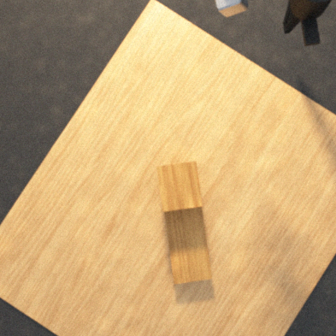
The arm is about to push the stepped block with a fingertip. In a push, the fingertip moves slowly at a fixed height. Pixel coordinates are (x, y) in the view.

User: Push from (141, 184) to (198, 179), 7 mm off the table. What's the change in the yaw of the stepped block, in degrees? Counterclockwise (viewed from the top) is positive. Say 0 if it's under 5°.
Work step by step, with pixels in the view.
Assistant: In the view, it goes mostly right.
The center of mass is at (182, 208).
The push's line passes above the center of mass.
Pushing right, above the center of mass, turns it clockwise.
Answer: -33
